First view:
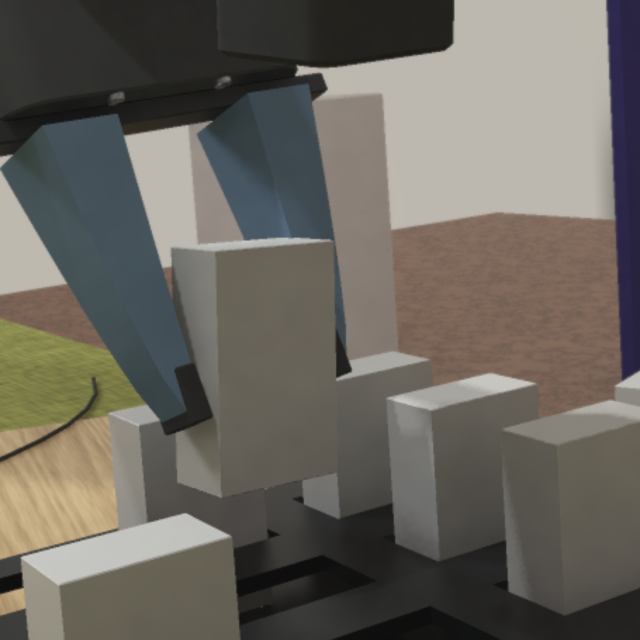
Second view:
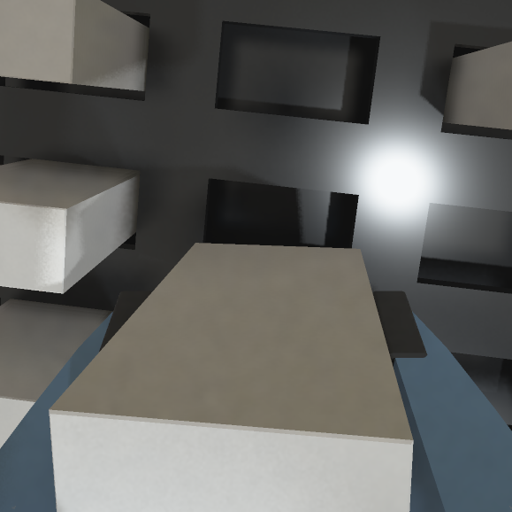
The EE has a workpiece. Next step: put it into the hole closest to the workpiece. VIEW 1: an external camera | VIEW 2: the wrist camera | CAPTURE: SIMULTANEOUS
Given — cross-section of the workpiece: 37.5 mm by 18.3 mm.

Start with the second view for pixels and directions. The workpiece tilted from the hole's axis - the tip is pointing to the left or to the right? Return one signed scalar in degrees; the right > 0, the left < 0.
+4
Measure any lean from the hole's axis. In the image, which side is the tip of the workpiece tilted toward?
Right
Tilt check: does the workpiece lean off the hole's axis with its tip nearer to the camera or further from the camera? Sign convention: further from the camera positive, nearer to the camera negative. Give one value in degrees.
-1
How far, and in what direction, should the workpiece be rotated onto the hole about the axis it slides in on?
6 degrees clockwise
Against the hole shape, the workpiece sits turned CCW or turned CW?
CCW
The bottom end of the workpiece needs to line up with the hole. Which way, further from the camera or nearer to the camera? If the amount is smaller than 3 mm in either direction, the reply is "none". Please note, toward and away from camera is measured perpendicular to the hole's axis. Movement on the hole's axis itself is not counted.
Nearer
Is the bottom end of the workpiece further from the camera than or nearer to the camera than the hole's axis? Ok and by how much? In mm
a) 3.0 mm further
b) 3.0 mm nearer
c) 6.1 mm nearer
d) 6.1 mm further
d
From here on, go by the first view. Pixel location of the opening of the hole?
[281, 588]
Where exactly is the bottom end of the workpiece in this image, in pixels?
[258, 478]
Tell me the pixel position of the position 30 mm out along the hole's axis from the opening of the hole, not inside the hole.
[272, 473]
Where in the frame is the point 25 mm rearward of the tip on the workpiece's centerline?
[256, 380]
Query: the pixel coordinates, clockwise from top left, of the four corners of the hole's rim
[184, 596], [322, 554], [377, 581], [233, 627]
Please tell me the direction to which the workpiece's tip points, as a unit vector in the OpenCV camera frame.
[0.03, 1.00, 0.07]
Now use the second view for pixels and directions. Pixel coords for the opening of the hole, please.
[278, 226]
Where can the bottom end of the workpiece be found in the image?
[276, 283]
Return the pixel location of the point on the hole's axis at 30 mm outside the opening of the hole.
[276, 261]
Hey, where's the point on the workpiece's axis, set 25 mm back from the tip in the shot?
[263, 338]
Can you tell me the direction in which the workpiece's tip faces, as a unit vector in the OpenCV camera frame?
[0.12, -0.15, 0.98]
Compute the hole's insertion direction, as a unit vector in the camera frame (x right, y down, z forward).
[0.05, -0.14, 0.99]
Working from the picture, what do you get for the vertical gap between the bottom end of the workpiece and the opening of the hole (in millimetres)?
27.5
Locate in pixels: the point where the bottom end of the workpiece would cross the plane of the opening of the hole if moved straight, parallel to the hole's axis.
[278, 247]
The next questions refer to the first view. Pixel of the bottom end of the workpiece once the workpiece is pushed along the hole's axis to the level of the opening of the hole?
[266, 581]
